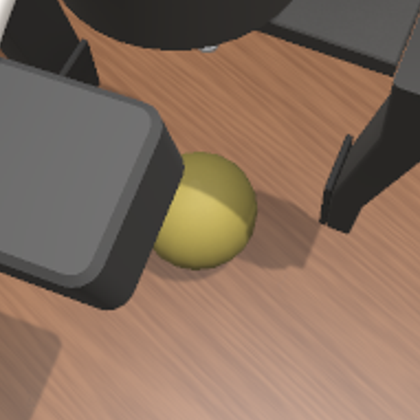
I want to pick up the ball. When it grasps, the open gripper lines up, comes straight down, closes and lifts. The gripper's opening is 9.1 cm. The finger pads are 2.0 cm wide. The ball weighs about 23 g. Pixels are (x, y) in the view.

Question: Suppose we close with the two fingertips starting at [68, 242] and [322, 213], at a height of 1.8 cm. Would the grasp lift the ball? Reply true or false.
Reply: true
